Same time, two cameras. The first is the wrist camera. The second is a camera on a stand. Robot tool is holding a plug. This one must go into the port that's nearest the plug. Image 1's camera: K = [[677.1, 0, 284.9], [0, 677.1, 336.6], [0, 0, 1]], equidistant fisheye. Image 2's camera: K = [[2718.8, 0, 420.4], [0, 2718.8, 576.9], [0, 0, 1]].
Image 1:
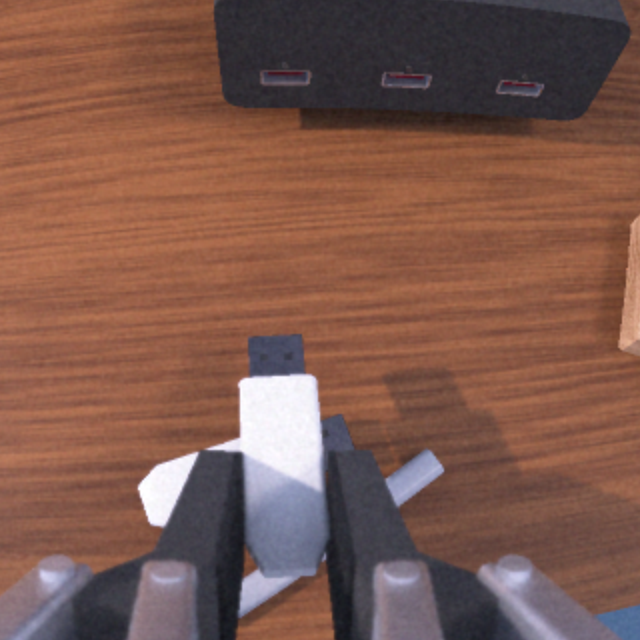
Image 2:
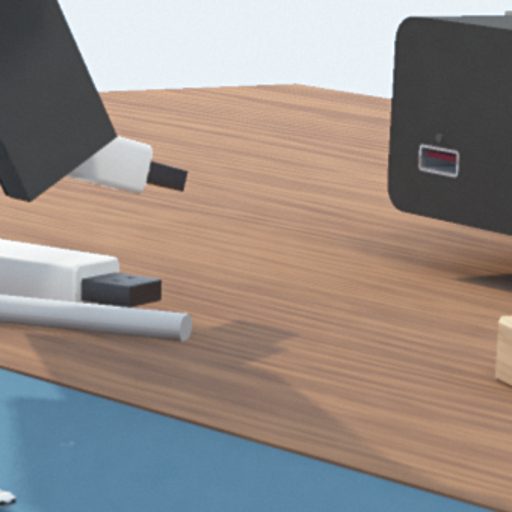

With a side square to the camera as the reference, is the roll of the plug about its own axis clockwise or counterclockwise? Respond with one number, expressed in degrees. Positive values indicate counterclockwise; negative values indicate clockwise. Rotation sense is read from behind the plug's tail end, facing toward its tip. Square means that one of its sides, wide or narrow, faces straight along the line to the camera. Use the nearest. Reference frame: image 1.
-0.7
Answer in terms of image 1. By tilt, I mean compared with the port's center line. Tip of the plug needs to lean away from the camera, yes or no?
No
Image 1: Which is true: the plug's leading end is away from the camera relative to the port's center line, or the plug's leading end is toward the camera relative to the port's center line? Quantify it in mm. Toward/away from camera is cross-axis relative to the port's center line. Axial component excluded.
away, 1.0 mm
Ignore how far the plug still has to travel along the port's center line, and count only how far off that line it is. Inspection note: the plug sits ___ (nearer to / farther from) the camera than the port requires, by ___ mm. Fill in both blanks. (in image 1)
Farther from, 1.0 mm
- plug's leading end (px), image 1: (275, 340)
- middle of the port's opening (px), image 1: (285, 77)
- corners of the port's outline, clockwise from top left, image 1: (262, 72), (308, 72), (307, 83), (263, 83)
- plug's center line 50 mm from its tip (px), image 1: (288, 561)
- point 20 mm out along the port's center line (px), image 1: (285, 136)
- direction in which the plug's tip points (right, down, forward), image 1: [-0.06, -0.83, 0.55]
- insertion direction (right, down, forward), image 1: [0.00, -0.95, 0.32]
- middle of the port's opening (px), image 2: (438, 160)
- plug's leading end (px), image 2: (168, 177)
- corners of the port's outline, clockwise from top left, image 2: (421, 146), (457, 153), (456, 174), (420, 167)
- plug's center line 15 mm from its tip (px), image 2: (114, 163)
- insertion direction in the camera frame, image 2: [0.75, -0.14, 0.65]
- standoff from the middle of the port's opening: 74.4 mm
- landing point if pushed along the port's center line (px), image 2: (431, 163)
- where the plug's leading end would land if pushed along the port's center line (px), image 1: (276, 79)
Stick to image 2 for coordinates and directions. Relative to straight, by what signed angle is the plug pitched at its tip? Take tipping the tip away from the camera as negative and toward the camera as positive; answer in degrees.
-5.8°
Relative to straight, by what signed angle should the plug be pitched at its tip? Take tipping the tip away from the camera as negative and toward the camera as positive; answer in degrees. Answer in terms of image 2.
+5.8°
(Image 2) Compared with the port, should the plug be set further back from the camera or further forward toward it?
Further forward
